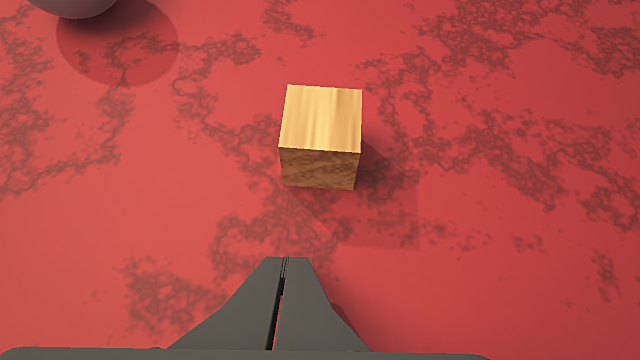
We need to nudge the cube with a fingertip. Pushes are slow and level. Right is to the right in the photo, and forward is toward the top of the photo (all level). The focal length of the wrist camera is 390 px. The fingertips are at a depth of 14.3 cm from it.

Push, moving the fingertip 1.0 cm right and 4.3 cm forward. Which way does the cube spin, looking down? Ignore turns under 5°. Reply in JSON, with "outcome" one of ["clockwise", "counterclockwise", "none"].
{"outcome": "none"}
